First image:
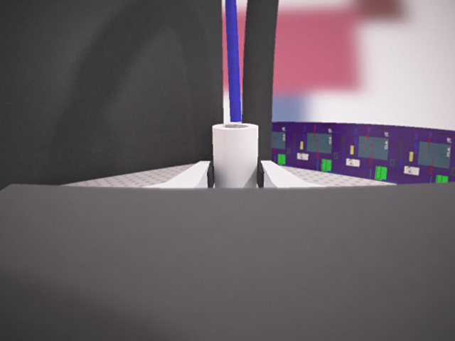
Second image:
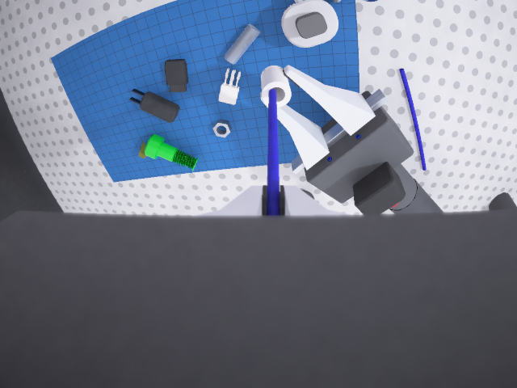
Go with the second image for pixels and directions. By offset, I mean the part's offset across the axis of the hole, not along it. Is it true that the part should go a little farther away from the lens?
Yes
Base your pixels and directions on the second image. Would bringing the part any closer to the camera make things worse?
Yes
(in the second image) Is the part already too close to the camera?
Yes
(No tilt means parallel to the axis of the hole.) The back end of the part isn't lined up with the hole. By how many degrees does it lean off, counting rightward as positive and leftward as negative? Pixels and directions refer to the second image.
-2.8°
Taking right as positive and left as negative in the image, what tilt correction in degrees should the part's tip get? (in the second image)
-2.8°
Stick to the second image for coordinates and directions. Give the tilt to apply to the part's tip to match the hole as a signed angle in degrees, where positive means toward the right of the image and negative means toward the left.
-2.8°
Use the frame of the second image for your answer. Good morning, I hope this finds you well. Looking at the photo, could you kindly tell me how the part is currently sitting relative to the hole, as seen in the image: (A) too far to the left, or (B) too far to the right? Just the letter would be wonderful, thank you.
A
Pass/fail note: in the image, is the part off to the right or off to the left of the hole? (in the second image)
Off to the left
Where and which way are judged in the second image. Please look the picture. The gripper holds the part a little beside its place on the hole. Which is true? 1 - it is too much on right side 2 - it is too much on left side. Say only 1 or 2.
2
